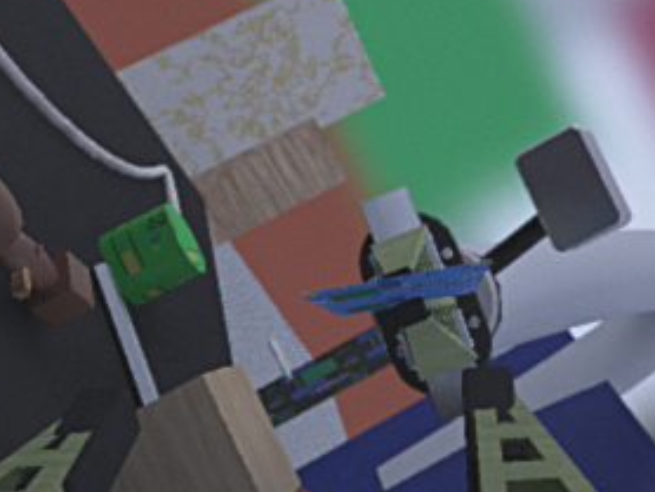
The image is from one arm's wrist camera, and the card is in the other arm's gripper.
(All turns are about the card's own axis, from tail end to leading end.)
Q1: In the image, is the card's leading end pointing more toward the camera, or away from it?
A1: toward

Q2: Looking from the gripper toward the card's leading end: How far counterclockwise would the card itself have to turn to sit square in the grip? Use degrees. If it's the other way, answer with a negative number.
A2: -10.7

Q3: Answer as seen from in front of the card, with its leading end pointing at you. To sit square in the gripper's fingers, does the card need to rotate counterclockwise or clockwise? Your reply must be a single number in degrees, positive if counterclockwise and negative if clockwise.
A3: 10.7

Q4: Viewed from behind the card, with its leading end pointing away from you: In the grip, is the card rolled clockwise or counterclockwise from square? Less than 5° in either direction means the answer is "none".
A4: counterclockwise
